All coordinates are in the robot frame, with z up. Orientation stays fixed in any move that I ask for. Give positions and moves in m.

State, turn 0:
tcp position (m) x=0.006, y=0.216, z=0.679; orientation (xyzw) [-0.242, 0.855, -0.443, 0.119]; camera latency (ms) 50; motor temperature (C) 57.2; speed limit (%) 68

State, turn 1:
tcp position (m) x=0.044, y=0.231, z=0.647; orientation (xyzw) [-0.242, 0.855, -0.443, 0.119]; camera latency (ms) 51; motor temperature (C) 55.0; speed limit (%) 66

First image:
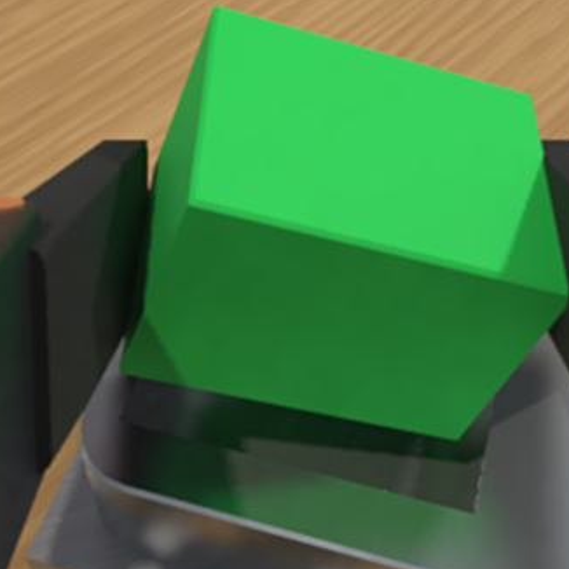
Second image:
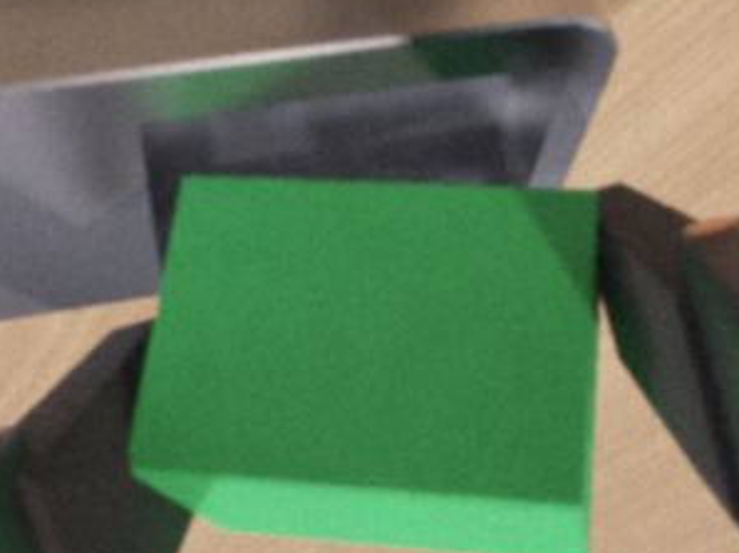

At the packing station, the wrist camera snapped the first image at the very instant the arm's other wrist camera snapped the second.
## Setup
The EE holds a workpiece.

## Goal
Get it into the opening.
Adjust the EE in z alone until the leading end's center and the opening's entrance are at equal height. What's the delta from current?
x=0.000, y=0.000, z=-0.009

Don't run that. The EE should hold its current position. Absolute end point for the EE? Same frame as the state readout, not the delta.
x=0.044, y=0.231, z=0.647
